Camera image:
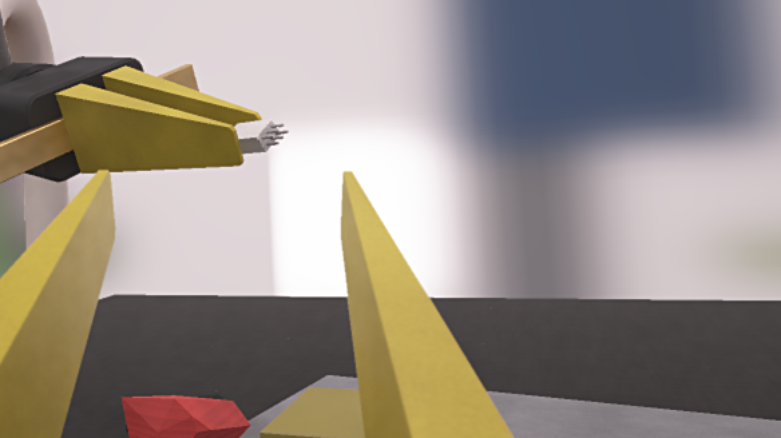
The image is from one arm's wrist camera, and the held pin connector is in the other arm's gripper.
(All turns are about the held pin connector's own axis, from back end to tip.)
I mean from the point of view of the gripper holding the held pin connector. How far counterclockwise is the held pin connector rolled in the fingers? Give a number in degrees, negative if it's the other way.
-19
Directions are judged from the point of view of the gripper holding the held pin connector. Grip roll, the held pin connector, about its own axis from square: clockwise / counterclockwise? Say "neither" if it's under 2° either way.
clockwise
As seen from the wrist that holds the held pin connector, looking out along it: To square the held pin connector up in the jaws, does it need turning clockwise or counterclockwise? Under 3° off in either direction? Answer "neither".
counterclockwise
